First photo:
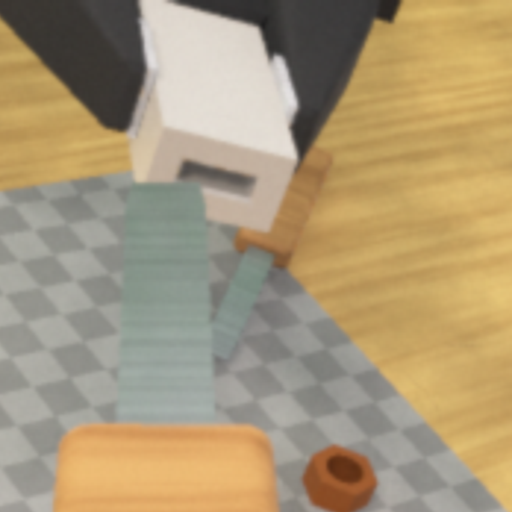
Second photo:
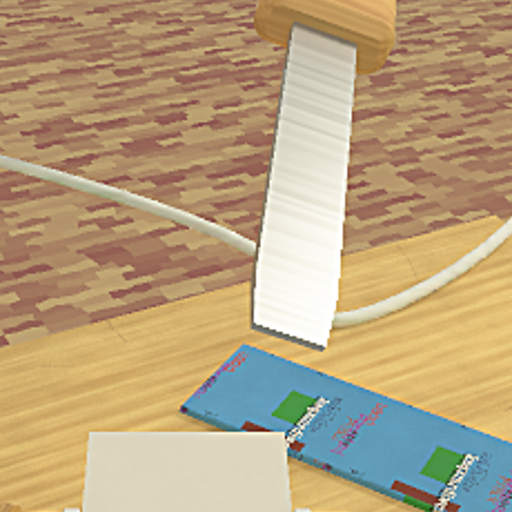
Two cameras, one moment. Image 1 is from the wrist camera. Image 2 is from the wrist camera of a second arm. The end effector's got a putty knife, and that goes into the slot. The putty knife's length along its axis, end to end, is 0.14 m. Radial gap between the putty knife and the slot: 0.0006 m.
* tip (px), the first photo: (165, 185)
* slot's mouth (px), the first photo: (217, 181)
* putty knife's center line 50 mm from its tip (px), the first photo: (165, 378)
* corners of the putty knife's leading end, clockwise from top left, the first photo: (132, 181), (198, 181), (198, 189), (132, 189)
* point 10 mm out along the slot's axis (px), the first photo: (226, 219)
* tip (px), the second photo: (288, 337)
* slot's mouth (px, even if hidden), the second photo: (186, 473)
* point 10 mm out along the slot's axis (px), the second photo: (186, 410)
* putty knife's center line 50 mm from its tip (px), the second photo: (316, 93)
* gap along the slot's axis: 15.7 mm
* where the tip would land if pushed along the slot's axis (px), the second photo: (298, 432)
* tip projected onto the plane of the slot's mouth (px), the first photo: (154, 124)

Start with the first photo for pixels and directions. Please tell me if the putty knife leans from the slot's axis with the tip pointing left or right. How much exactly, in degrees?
right, 4°

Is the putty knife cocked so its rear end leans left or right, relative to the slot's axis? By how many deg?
left, 4°

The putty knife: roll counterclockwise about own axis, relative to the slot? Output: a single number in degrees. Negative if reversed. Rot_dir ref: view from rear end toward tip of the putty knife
17

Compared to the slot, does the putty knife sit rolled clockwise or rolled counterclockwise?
counterclockwise

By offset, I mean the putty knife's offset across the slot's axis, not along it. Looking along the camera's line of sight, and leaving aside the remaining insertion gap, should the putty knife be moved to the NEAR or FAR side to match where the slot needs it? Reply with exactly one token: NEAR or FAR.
FAR

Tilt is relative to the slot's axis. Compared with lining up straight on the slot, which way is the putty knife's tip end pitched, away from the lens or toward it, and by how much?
Away from the lens, 9°

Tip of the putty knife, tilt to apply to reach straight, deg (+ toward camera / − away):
9°

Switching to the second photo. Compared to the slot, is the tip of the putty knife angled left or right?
Left.
